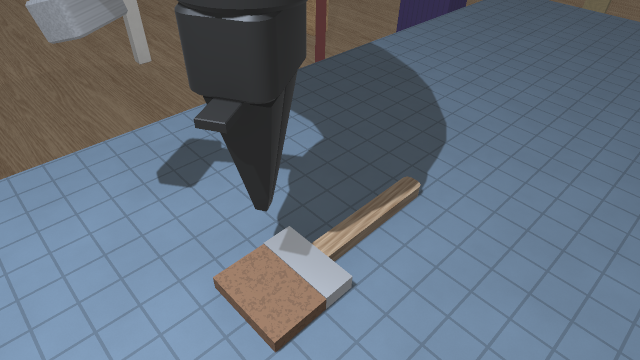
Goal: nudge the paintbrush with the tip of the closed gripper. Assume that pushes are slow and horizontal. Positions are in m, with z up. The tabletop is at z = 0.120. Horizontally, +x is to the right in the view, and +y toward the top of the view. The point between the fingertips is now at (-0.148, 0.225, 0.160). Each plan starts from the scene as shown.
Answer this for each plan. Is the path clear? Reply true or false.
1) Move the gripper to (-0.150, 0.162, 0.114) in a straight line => false
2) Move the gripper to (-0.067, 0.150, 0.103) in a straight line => false
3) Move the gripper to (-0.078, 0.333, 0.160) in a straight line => true
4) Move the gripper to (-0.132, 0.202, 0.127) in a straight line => false
